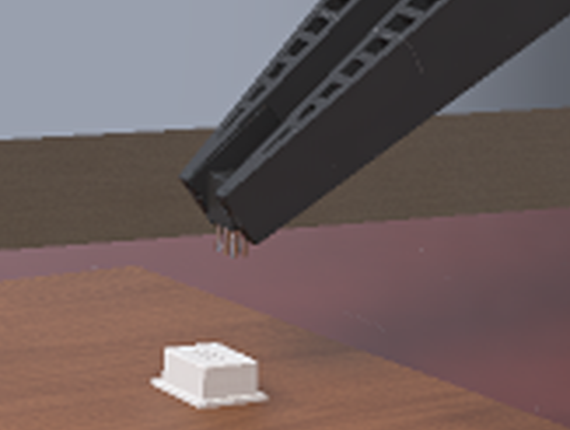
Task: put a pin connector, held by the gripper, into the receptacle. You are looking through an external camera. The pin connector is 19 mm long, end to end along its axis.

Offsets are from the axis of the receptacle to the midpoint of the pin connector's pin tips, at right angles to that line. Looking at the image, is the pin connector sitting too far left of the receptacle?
No
